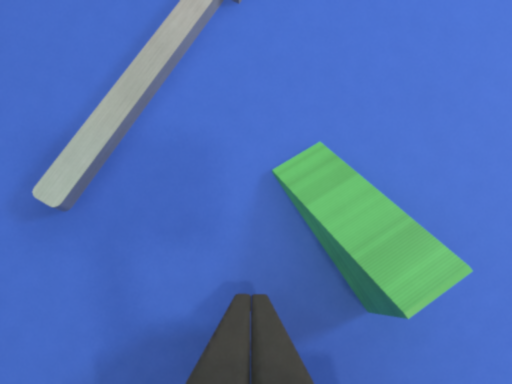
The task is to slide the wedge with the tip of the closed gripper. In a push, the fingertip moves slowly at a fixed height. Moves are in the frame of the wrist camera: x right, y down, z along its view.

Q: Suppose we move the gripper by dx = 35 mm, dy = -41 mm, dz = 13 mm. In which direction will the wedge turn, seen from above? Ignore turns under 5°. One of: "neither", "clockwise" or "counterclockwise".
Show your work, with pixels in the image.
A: The push goes from [251, 303] to [335, 195].
In the image, it goes mostly up.
The center of mass is at [365, 237].
The push's line passes left of the center of mass.
Pushing up, left of the center of mass, turns it clockwise.
Answer: clockwise

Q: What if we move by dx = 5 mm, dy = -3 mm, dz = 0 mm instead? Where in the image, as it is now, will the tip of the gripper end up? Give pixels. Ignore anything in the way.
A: [263, 295]

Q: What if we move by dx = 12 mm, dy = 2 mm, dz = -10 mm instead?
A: [285, 319]
